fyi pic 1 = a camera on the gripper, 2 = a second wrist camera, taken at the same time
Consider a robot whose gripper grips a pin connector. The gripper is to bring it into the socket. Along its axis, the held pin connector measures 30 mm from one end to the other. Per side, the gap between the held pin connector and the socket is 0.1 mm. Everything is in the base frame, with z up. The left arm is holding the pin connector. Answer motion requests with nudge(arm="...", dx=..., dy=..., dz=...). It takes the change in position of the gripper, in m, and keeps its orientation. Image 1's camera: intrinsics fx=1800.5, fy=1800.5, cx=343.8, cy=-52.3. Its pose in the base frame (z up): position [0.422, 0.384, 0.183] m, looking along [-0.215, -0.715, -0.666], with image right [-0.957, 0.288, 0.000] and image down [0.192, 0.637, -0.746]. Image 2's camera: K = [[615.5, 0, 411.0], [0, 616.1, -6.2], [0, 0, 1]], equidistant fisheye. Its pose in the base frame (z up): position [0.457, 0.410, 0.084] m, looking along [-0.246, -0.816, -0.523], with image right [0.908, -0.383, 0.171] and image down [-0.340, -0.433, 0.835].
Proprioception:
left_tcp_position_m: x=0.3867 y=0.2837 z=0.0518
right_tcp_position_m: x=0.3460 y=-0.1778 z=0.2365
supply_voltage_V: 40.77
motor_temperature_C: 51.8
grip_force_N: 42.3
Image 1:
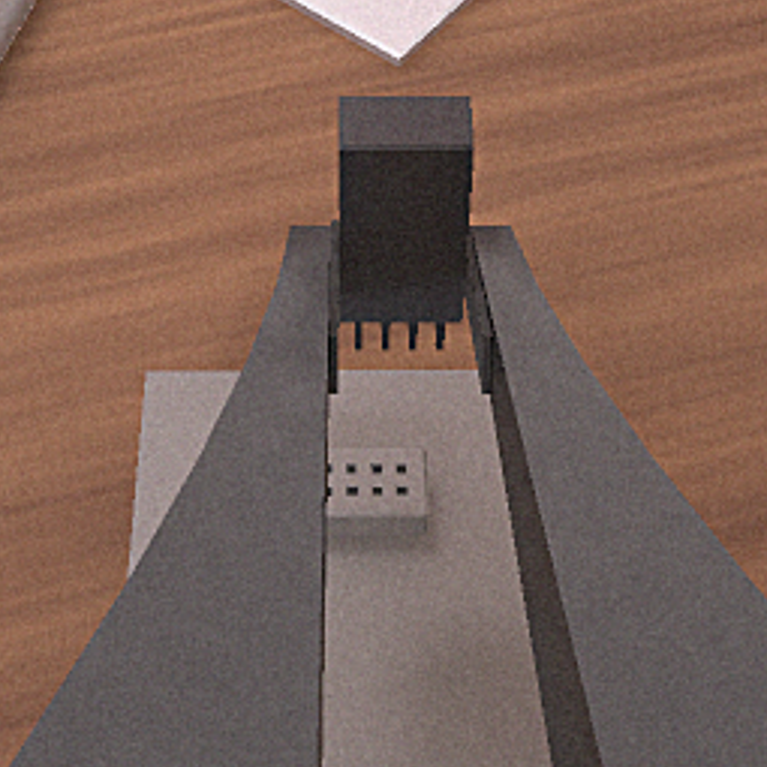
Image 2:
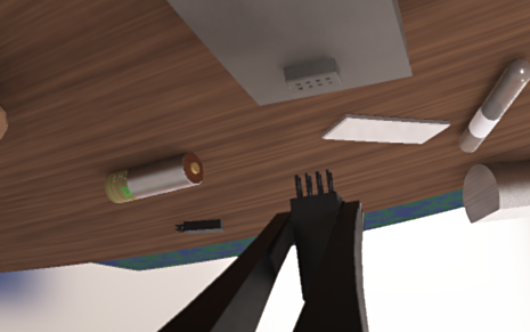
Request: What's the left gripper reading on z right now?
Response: 0.0518
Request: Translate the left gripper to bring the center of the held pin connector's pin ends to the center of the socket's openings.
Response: nudge(arm="left", dx=0.0033, dy=0.0003, dz=-0.0225)
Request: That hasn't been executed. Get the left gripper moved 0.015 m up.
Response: nudge(arm="left", dx=0.0000, dy=0.0000, dz=0.0150)
